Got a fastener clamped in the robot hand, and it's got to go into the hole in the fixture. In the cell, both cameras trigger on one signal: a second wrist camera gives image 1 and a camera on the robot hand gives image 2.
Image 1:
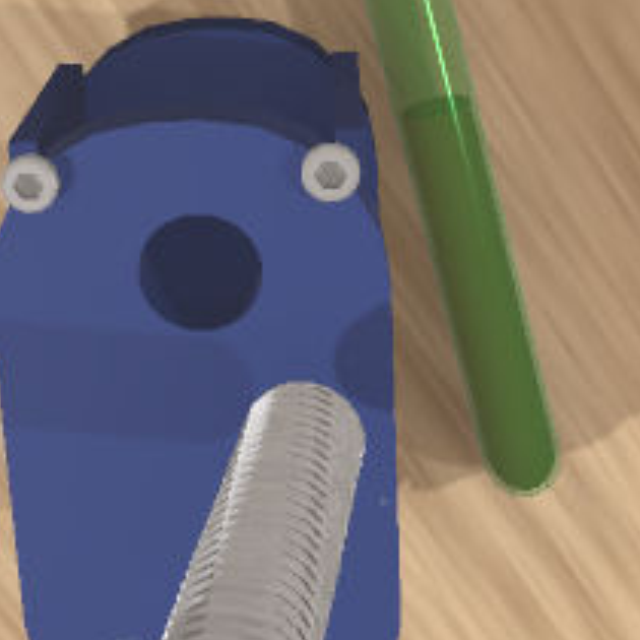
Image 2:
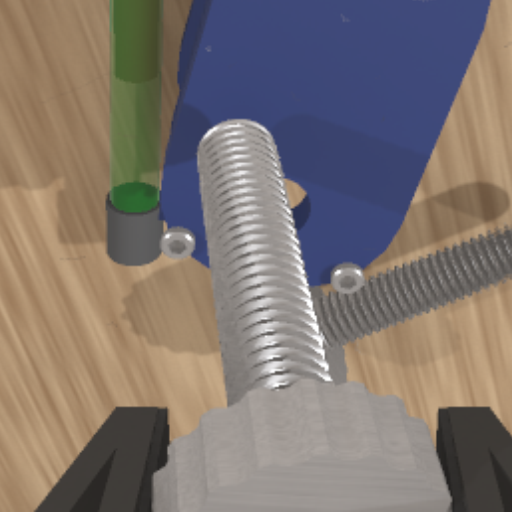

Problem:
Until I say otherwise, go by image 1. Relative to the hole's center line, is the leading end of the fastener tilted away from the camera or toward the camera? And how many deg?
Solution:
toward, 1°

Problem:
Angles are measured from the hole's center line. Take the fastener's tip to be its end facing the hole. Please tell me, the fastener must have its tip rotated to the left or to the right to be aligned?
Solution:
To the left.

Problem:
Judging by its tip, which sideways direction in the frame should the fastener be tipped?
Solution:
Left

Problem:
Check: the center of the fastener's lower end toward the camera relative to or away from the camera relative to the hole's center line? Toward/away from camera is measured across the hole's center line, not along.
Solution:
away

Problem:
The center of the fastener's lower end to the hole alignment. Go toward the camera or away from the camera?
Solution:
toward

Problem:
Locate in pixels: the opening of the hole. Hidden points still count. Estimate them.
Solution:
(200,273)

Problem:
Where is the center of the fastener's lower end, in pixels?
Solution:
(304,434)

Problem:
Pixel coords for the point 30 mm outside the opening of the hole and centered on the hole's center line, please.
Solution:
(173,407)

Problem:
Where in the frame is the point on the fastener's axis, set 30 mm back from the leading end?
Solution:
(254,607)

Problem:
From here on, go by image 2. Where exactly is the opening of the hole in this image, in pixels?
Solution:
(272,208)

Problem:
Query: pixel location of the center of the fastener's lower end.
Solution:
(236,150)

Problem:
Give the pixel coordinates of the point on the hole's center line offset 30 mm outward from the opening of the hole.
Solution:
(276,340)

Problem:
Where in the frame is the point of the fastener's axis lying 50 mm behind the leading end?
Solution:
(284,419)

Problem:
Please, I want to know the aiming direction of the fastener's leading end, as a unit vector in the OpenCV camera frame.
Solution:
[-0.17, -0.48, 0.86]

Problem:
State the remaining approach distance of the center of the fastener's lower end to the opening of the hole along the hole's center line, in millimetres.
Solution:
7.5 mm

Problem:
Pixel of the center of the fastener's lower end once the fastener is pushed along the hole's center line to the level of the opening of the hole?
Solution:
(237,123)

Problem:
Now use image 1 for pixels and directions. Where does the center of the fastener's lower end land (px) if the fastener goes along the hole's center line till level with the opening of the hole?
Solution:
(305,400)

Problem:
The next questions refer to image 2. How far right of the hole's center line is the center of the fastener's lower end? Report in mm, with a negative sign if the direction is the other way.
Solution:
-5.7

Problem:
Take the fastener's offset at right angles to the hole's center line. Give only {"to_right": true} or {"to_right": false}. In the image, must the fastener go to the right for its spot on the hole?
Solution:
{"to_right": true}
